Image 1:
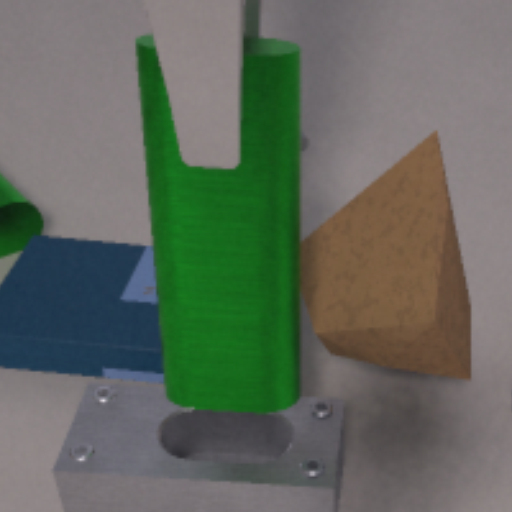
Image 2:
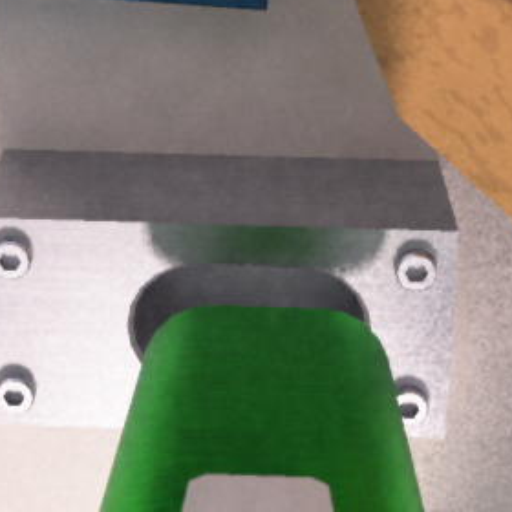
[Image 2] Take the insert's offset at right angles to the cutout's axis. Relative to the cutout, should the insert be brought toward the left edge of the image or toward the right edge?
It should be brought toward the left edge.
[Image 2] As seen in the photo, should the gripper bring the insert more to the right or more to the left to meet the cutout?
It should bring it more to the left.
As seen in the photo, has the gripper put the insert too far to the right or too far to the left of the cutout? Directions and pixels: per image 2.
It has put it too far to the right.
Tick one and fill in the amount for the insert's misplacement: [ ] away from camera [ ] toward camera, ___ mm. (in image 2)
Toward camera, 0.9 mm
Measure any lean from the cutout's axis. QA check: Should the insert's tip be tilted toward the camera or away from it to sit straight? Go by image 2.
The tip should be tilted 12° toward the camera.
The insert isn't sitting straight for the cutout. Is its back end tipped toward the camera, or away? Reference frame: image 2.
Toward
